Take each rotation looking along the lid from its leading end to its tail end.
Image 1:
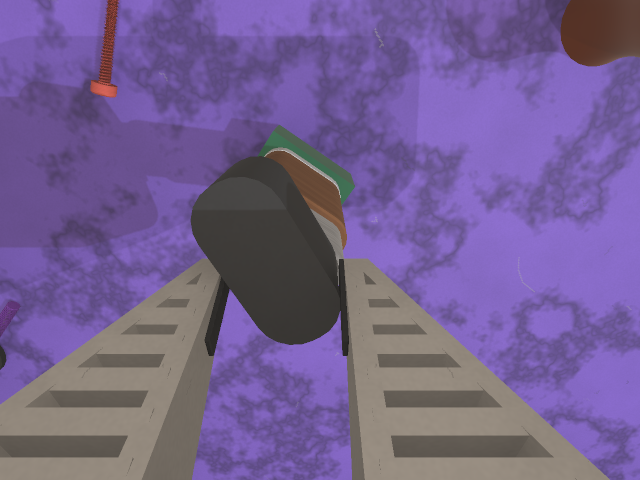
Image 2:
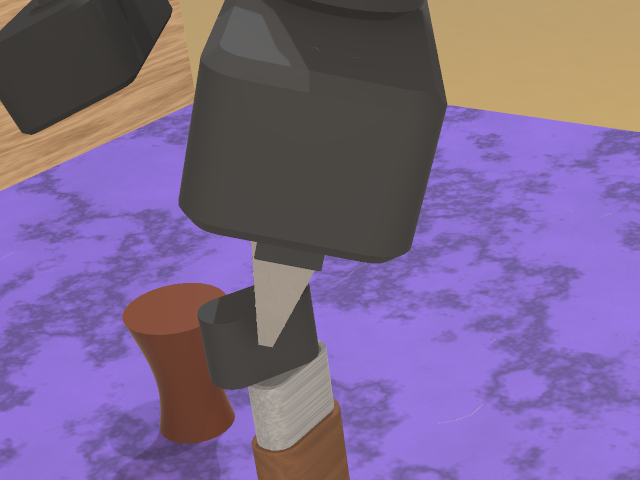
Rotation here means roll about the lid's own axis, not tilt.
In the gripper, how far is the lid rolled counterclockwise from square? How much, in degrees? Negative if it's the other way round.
-30

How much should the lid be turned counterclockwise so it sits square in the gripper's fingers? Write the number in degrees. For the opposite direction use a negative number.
30
